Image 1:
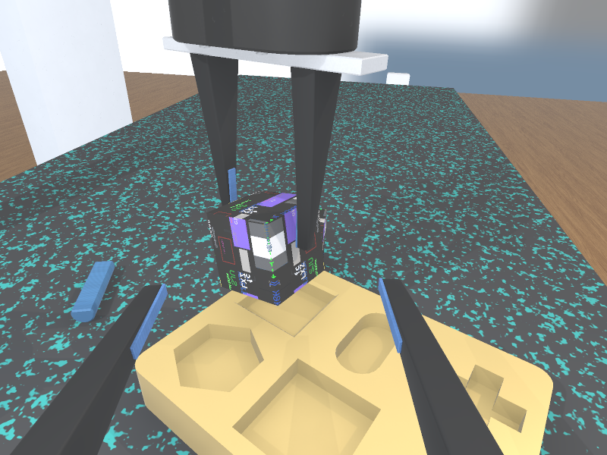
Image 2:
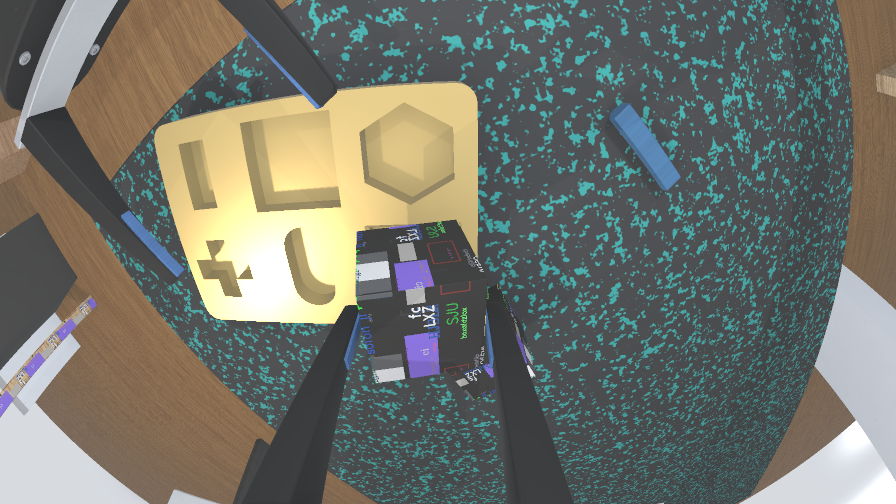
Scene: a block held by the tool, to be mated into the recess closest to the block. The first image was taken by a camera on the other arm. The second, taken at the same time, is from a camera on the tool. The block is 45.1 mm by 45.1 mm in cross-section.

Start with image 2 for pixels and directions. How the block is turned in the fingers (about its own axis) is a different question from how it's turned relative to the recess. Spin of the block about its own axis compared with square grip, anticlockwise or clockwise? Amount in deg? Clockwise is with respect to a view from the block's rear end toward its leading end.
0.3° clockwise

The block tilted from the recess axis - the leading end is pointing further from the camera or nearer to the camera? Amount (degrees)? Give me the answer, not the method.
0.2° nearer

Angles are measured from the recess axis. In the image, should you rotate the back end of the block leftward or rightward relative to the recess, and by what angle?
Leftward, 11.7°

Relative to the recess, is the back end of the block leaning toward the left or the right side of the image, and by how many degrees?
Toward the right side, 11.7 degrees

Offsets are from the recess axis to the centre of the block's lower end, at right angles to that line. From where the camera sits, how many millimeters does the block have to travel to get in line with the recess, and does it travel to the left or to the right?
2.2 mm, to the right

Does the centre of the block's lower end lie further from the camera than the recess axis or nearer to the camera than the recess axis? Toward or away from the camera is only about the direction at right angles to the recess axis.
Nearer

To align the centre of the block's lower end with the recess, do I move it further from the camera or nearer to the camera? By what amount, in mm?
13.1 mm further
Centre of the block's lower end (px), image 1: (273, 278)
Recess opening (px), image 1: (287, 297)
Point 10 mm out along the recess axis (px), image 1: (287, 285)
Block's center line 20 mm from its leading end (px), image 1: (269, 248)
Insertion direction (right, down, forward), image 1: [-0.03, 0.87, 0.49]
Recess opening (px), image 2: (415, 266)
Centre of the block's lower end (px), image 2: (410, 267)
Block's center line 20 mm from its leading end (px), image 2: (416, 292)
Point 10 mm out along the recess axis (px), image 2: (414, 276)
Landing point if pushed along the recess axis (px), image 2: (414, 244)
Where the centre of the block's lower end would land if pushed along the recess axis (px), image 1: (273, 307)
